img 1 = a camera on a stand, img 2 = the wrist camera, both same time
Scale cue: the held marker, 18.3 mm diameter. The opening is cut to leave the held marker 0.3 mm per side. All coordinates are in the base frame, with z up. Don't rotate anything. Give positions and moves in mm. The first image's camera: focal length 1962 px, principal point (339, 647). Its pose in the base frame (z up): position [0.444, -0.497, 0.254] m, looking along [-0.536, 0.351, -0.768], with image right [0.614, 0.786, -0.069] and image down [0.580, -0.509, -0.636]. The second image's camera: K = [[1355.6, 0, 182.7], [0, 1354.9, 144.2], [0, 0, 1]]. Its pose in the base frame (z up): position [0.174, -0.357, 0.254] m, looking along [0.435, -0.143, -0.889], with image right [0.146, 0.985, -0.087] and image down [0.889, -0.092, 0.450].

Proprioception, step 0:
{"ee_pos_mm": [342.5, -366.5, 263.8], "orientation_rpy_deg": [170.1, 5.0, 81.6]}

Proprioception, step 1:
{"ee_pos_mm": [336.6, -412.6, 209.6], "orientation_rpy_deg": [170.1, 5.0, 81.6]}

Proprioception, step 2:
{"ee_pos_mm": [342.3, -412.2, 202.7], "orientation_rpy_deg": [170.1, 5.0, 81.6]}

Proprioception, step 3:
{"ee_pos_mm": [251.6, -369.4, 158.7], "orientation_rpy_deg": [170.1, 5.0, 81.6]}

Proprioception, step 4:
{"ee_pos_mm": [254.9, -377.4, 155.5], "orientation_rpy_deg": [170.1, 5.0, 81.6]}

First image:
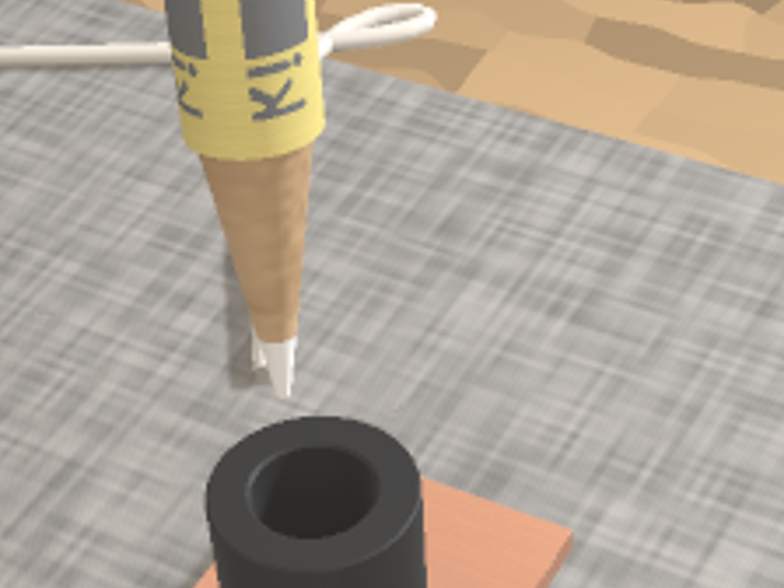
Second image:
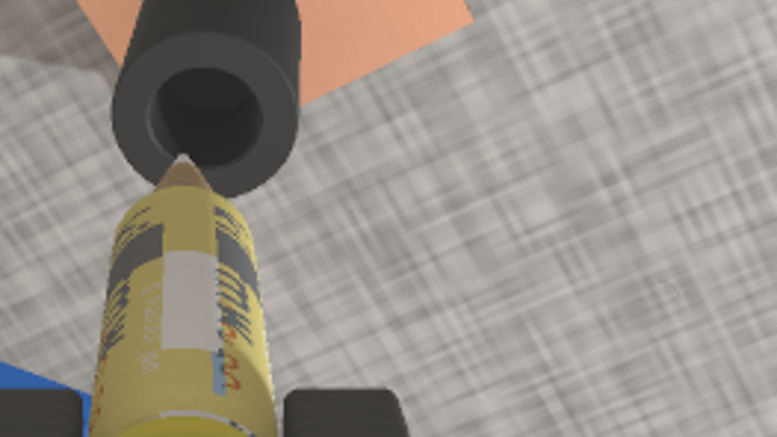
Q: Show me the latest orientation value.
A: [170.1, 5.0, 81.6]

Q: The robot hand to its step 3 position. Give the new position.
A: [251.6, -369.4, 158.7]

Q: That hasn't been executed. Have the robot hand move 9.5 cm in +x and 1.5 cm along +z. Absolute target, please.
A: [349.9, -377.4, 170.5]
